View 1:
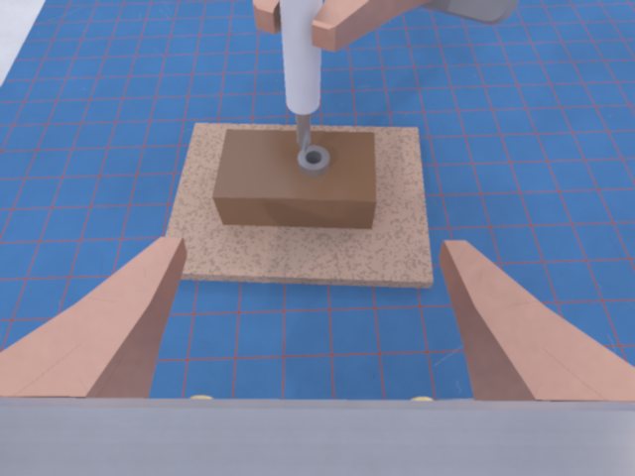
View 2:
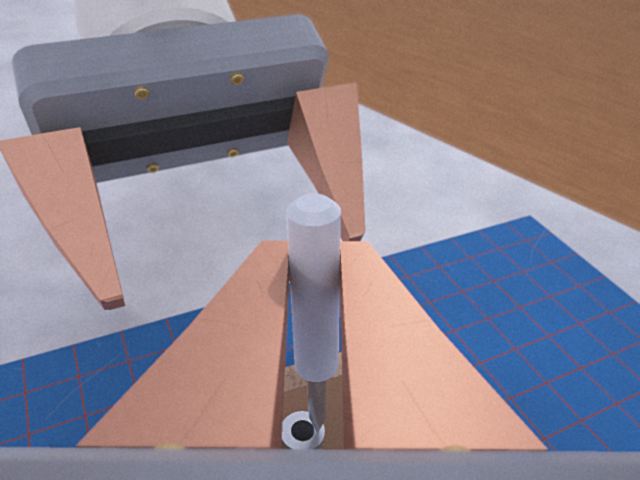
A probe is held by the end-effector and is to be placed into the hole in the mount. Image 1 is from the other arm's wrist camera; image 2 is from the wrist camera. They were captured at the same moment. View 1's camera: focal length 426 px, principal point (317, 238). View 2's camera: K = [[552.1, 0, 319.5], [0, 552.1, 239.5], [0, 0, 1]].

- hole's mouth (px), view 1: (313, 157)
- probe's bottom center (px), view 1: (304, 153)
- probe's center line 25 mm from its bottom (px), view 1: (303, 110)
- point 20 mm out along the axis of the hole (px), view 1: (312, 120)
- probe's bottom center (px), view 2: (317, 431)
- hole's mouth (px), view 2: (302, 430)
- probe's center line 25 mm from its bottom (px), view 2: (316, 374)
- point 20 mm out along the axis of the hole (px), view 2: (305, 389)
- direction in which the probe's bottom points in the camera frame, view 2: [0.01, 0.81, 0.59]
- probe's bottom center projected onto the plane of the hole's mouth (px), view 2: (317, 431)
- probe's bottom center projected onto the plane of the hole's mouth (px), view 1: (304, 153)
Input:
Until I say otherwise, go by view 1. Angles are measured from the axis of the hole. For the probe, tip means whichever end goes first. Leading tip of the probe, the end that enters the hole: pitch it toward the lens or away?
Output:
Toward the lens
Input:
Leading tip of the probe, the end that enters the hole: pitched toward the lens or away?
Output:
Away
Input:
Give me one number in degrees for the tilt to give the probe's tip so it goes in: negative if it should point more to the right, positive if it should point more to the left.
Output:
-2°
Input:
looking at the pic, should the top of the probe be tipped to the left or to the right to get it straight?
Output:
left
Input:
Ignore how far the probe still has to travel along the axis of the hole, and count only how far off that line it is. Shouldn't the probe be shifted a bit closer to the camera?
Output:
Yes
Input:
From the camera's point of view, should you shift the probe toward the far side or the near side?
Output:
The near side
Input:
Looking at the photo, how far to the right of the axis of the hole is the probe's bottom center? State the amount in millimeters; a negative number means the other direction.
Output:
-3.9
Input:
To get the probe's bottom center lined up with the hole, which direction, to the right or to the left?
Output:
right
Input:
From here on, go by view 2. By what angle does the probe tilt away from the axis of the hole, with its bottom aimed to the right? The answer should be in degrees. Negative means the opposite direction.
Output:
+4
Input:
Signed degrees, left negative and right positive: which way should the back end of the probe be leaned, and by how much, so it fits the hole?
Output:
+4°
